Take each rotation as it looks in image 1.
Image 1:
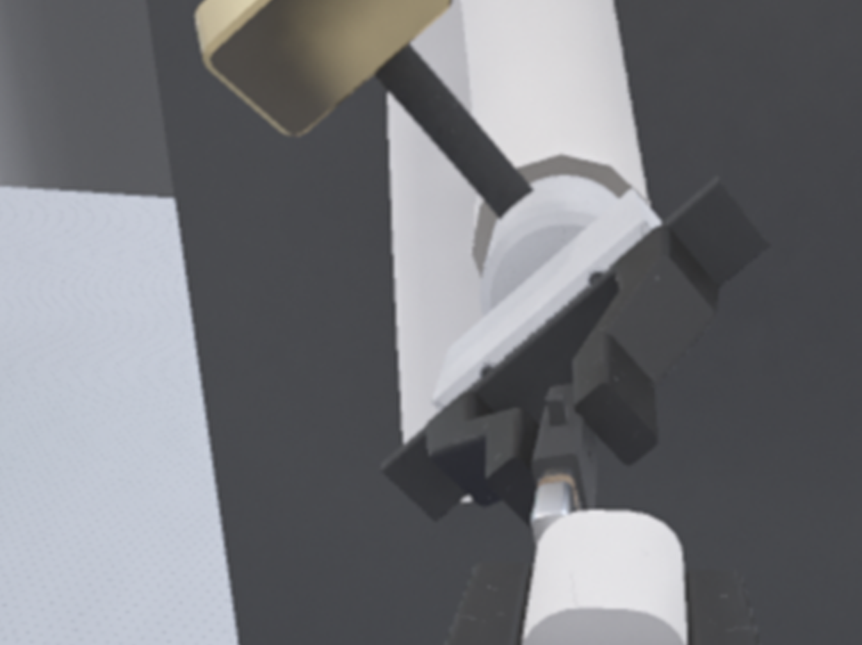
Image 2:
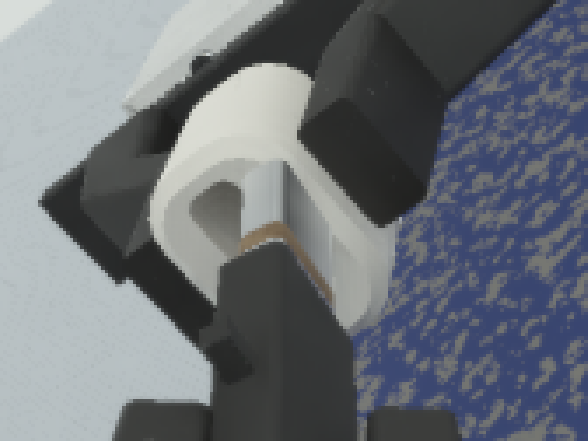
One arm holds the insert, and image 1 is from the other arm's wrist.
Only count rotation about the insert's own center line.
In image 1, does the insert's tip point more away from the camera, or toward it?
Toward

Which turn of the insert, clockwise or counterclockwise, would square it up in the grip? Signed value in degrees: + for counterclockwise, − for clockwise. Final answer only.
31

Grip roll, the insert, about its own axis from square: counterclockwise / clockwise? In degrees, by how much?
Clockwise, 31°
